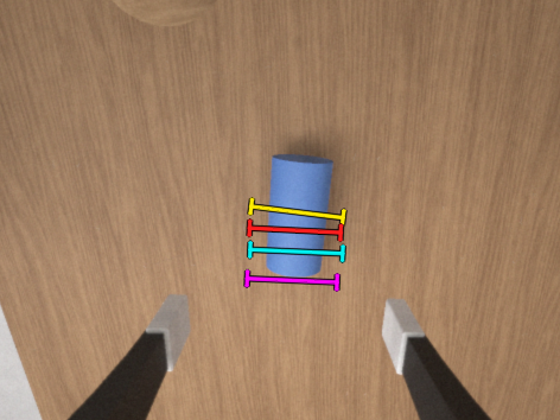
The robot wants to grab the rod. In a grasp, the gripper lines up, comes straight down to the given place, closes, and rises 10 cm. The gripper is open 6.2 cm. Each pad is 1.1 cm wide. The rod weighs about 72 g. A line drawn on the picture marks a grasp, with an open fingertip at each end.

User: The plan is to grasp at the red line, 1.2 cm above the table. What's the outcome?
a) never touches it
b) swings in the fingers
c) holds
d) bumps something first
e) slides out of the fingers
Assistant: c
